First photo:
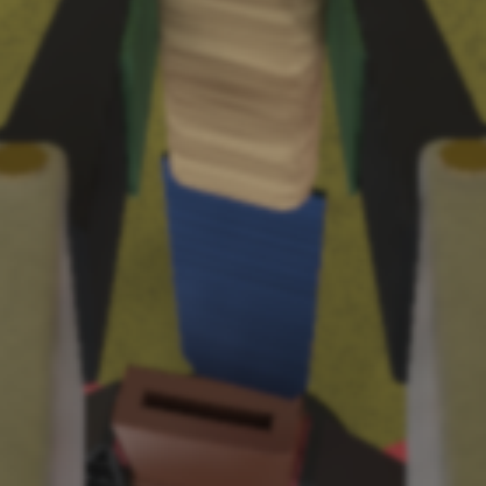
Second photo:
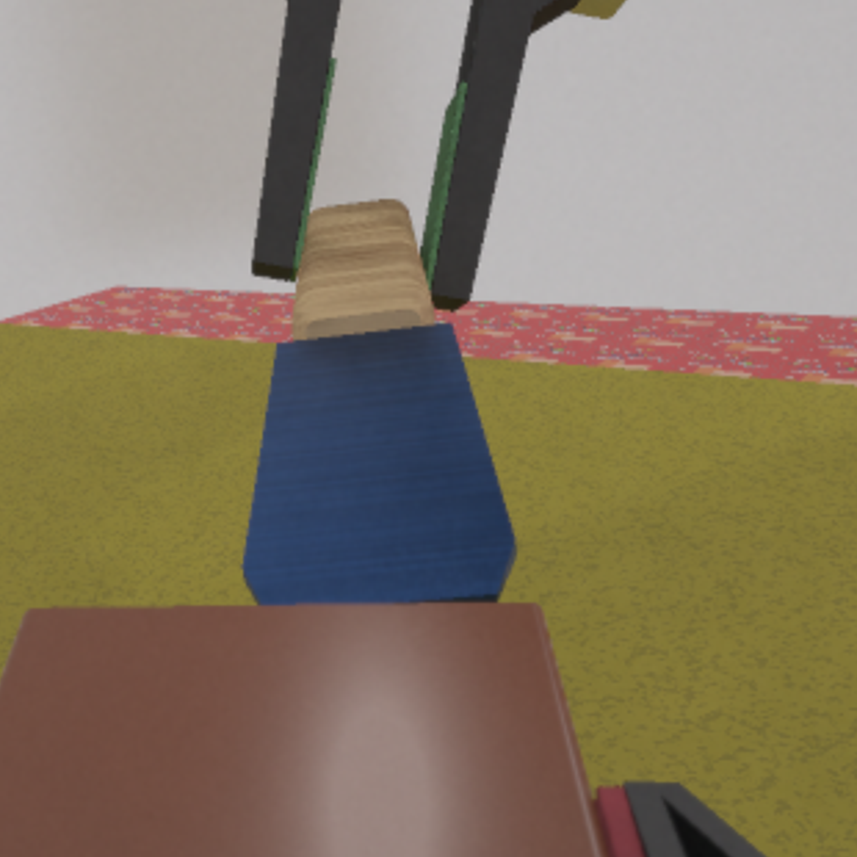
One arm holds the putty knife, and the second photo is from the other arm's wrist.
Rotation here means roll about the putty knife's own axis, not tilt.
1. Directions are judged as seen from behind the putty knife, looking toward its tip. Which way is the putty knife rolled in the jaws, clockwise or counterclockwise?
Clockwise
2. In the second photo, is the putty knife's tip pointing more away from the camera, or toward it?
Toward
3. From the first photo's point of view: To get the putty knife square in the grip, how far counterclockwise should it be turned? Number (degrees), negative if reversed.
18
